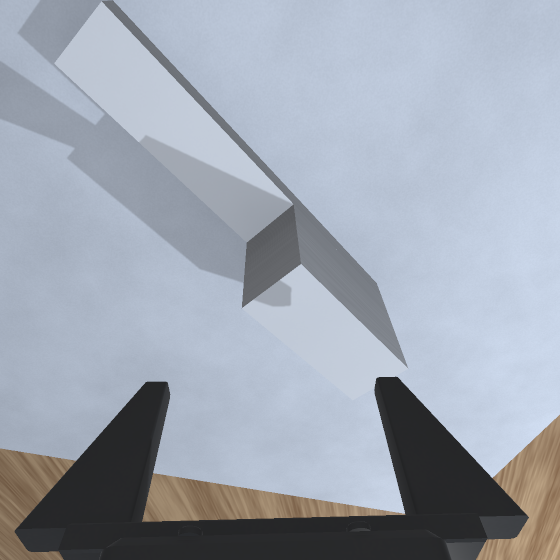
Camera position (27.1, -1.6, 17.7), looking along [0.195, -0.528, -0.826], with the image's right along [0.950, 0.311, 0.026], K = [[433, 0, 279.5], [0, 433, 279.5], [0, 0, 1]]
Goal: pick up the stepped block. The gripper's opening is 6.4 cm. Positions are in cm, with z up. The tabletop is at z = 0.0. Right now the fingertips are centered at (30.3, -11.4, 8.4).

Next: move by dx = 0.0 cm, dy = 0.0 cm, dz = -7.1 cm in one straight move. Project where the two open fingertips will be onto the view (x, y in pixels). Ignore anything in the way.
(198, 265) and (342, 263)

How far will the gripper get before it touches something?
About 2.7 cm
